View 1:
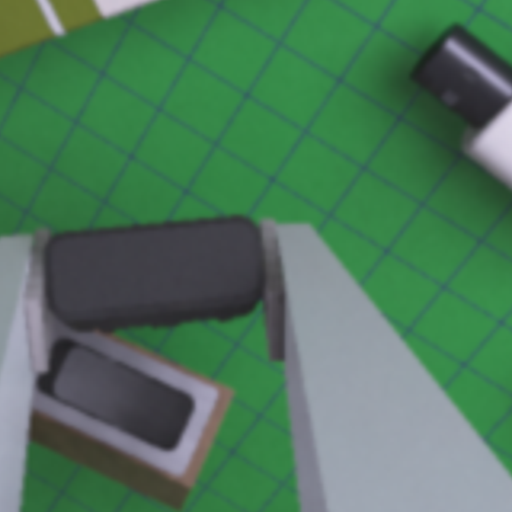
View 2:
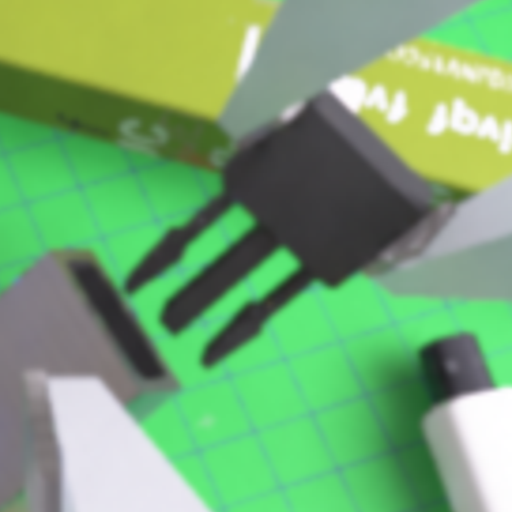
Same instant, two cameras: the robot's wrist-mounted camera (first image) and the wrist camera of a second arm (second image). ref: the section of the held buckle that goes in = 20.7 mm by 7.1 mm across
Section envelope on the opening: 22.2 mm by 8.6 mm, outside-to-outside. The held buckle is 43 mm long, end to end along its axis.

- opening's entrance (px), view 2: (116, 318)
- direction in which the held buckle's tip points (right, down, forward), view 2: [-0.63, 0.62, 0.46]
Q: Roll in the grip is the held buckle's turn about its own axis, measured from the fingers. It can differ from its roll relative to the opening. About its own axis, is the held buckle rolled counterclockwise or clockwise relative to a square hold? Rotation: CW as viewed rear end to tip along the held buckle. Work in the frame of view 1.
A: counterclockwise
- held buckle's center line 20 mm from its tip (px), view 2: (261, 241)
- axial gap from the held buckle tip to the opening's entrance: 0.2 mm
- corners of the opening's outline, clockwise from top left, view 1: (57, 332), (199, 398), (174, 456), (31, 389)
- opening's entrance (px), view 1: (115, 393)
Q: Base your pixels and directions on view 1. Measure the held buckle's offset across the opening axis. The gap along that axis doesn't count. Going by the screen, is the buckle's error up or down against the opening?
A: The error is up on the screen.
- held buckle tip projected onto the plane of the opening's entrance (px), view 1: (164, 303)
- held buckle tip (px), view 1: (164, 303)
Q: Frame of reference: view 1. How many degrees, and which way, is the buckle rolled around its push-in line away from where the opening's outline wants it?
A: 30° counterclockwise.
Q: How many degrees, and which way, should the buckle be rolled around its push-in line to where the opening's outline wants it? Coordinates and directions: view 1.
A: 30° clockwise.
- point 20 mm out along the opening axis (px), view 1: (104, 389)
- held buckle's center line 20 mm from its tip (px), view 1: (160, 288)
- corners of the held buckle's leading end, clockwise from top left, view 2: (129, 270), (214, 351), (207, 372), (121, 289)
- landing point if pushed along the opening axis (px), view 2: (167, 321)
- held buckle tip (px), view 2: (168, 320)
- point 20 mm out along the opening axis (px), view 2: (210, 236)
